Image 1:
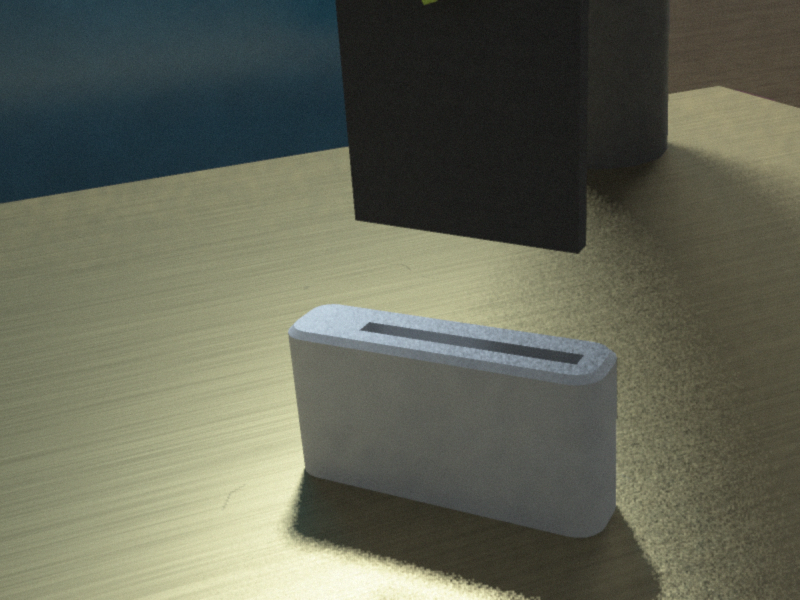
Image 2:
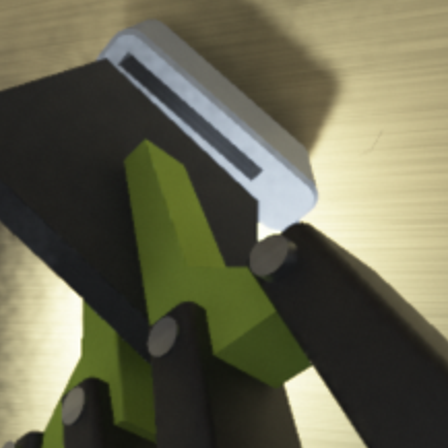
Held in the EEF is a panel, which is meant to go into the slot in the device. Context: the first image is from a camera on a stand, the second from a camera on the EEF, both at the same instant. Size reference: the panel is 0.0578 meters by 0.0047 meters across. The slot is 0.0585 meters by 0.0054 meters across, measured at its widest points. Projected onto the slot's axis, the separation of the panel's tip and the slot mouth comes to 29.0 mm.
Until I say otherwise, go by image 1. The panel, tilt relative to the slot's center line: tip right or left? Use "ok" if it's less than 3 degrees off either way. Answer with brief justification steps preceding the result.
Tip at (465, 233)
30 mm back along its center line: (460, 108)
If it were straight, that would be at (458, 106)
The difference has a component of 1.2 px right
At about 4.49 px/mm, that's 1.2 / 4.49 = 0.3 mm
Its tail end leans asin(0.3 / 30) = 1° that way, so its tip points left
Answer: ok
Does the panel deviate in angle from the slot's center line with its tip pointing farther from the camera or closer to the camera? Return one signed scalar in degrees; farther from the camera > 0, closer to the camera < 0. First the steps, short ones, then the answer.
Tip at (465, 233)
30 mm back along its center line: (460, 108)
If it were straight, that would be at (458, 106)
The difference has a component of 1.7 px closer to the camera
At about 1.02 px/mm, that's 1.7 / 1.02 = 1.7 mm
Its tail end leans asin(1.7 / 30) = 3° that way, so its tip points farther from the camera
Answer: +3
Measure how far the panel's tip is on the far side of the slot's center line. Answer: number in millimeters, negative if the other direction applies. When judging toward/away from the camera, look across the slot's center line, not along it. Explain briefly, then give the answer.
Image 1: tip at (465, 233), slot at (466, 342)
Image 2: tip at (176, 134), slot at (190, 116)
Let g be the gap along the axis, d the offset away from image 1's camera, and s the offset to the right in image 1
s ≈ 1.0 mm
In image 1 it looks 25.6 mm out along the axis: 0.9 g + 0.43 d = 25.6
In image 2 it looks 6.0 mm out along the axis: 0.25 g + 0.96 d + 0.16 s = 6.0
Solving: g = 29.2 mm, d = -1.5 mm
Answer: -1.5
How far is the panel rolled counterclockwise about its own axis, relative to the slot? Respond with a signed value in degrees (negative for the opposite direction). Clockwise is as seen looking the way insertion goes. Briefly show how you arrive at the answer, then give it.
Across its tip, its midline runs from (360, 217) to (582, 250)
Matched to the slot, that would run from (358, 218) to (583, 249)
So it's rolled about 1° clockwise
Answer: -1
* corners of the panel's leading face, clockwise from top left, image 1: (355, 220), (365, 214), (585, 246), (578, 254)
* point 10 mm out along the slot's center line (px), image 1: (464, 304)
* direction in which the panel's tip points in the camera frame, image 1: [0.07, 0.90, 0.44]
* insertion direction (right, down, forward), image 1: [0.07, 0.92, 0.39]
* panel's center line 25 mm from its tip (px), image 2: (162, 155)
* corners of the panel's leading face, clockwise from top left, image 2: (106, 57), (258, 200), (245, 211), (95, 70)
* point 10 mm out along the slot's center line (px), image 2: (186, 124)
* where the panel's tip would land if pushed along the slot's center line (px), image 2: (188, 111)
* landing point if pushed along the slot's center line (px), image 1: (471, 344)
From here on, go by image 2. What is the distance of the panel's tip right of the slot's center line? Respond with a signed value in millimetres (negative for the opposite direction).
-0.7
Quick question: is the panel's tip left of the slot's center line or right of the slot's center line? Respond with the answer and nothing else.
left
